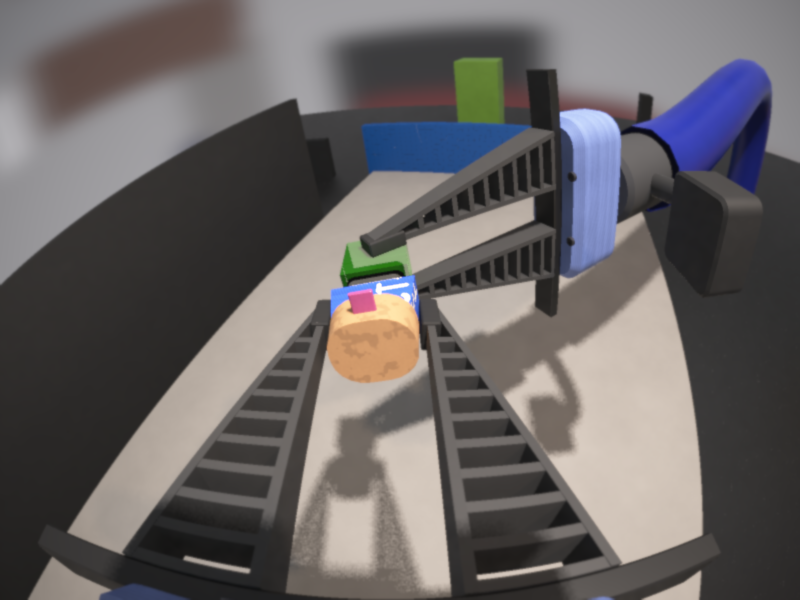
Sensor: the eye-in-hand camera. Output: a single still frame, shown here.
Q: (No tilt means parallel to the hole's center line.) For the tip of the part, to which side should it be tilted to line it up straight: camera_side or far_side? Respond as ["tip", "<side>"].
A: ["tip", "camera_side"]
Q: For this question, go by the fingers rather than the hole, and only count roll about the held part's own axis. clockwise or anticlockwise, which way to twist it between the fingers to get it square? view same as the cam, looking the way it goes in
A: clockwise
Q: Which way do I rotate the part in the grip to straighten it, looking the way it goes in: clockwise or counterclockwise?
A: clockwise
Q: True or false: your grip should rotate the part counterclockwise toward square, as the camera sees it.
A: False
